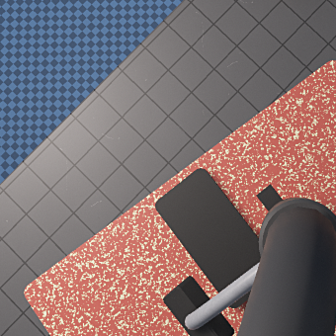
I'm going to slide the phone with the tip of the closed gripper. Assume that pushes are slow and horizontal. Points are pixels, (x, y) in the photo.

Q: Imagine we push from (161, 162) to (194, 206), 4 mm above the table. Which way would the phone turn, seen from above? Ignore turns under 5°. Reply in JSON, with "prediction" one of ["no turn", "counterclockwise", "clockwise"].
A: {"prediction": "no turn"}
